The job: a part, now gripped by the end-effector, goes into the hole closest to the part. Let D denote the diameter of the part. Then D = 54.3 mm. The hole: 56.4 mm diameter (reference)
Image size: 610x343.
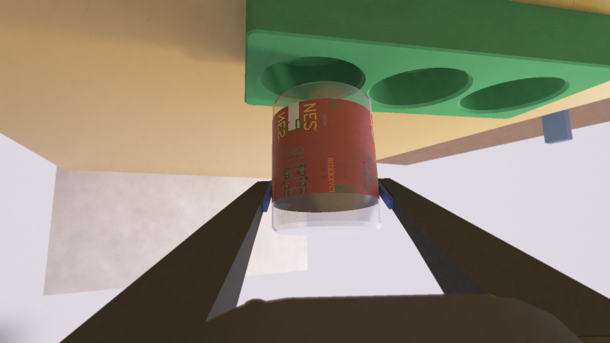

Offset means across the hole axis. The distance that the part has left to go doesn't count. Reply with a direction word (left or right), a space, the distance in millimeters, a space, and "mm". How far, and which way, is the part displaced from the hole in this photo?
right 5.4 mm

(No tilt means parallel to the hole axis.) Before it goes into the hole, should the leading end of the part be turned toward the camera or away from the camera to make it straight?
toward

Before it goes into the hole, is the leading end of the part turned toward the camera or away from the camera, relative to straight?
away

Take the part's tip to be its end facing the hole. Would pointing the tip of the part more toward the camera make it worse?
No
